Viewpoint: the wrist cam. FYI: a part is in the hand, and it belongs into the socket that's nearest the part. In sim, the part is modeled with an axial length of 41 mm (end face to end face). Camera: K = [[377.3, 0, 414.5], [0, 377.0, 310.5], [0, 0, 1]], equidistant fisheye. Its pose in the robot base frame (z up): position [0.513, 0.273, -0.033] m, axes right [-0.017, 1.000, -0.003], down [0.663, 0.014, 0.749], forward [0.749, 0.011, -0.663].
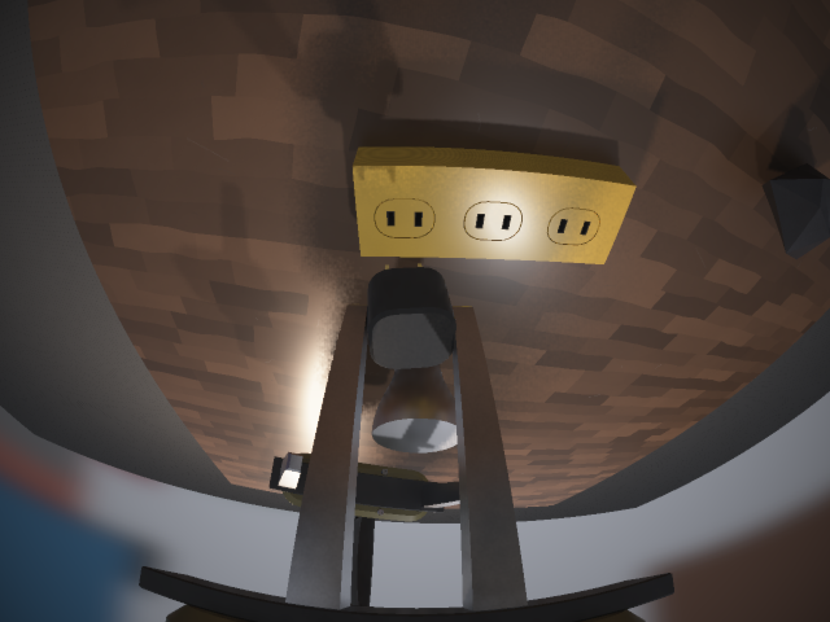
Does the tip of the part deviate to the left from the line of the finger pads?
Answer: yes
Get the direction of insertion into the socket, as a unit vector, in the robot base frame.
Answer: [0.00, 0.00, -1.00]
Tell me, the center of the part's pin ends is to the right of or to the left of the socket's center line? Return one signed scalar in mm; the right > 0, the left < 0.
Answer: 0.3
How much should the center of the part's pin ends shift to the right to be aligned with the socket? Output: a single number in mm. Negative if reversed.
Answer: -0.3
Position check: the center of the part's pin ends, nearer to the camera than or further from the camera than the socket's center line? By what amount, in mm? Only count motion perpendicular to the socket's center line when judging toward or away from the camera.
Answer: further, 1.0 mm
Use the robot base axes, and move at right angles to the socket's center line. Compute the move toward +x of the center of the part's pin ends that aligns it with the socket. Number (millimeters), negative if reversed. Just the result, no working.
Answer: -1.0
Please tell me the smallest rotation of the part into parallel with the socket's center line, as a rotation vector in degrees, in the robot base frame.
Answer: [6, 9, 0]
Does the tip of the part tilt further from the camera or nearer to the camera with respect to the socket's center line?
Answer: further
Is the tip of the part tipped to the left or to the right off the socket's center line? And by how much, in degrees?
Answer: left, 5°
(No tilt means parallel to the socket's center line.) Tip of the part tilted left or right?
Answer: Left
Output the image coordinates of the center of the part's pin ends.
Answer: [403, 270]
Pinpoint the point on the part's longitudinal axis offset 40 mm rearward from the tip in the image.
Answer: [412, 341]
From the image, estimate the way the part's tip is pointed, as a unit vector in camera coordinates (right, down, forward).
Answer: [-0.10, -0.63, 0.77]
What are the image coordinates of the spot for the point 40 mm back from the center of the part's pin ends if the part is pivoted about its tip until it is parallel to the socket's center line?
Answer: [400, 354]
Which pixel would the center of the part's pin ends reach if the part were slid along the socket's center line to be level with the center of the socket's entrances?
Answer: [405, 220]
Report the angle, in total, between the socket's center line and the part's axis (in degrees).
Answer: 11°
